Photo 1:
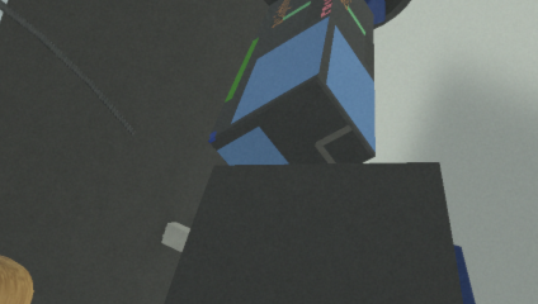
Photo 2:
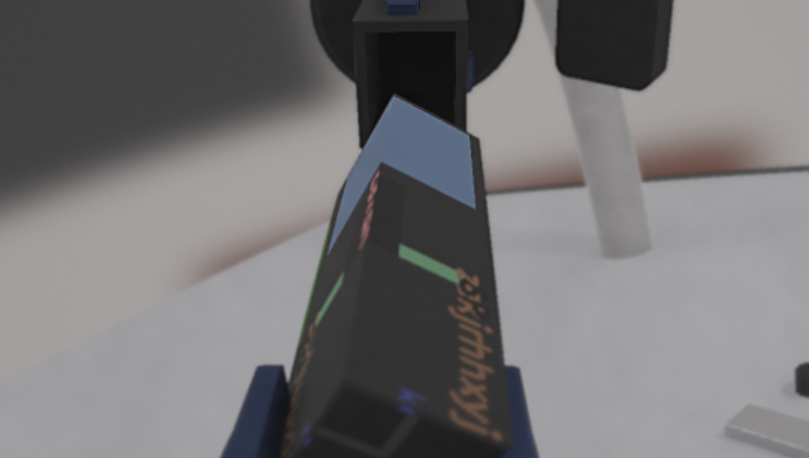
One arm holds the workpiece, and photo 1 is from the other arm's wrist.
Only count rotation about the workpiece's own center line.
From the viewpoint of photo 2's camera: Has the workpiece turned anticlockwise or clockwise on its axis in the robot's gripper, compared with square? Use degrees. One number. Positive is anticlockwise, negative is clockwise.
-30
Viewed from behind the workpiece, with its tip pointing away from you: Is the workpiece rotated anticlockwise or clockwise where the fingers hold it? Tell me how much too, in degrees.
Clockwise, 30°
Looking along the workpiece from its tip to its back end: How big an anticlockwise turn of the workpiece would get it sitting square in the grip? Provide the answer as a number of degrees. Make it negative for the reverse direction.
-30
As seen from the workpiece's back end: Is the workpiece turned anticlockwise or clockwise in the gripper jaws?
Clockwise
